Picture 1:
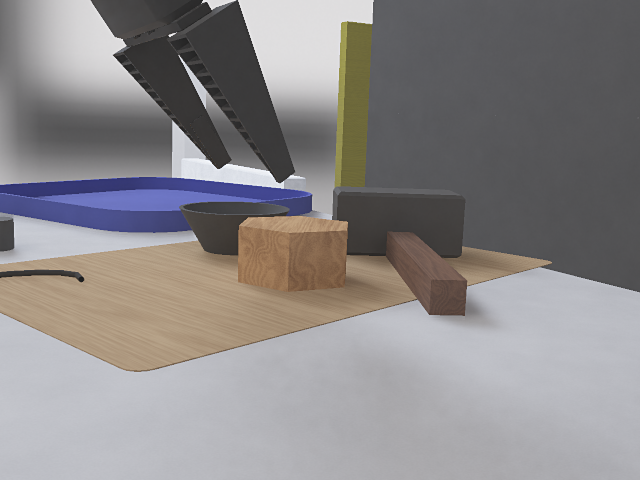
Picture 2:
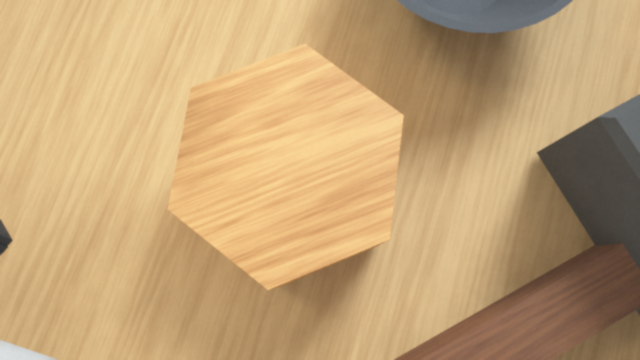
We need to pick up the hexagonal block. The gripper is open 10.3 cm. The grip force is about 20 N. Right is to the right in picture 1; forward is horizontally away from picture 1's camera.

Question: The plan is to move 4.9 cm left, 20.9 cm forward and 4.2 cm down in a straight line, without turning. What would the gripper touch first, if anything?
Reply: Nothing
